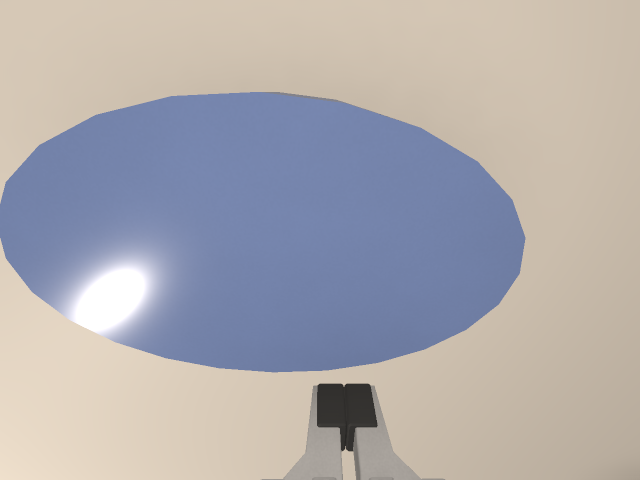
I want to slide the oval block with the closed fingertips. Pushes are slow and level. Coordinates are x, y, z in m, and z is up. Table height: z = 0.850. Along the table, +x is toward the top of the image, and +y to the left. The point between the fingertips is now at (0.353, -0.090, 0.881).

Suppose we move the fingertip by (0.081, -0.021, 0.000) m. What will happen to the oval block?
It slides, and turns counterclockwise by about 45° (seen from above).

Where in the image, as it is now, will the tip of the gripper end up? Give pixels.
(434, 196)

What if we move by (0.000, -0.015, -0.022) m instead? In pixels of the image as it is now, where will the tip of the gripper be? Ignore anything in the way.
(372, 351)

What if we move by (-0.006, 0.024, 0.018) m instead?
(275, 457)
